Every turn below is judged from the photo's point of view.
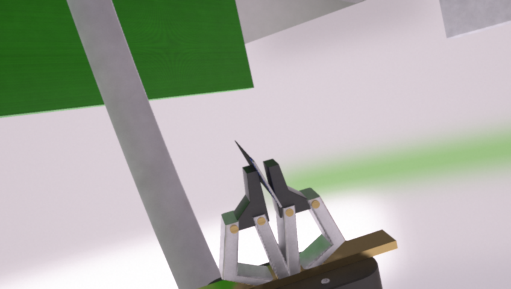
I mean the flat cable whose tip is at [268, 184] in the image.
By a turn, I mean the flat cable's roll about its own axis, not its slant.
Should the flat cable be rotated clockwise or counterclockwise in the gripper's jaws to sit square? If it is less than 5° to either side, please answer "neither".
clockwise
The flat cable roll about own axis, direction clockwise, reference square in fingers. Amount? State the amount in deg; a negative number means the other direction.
-17
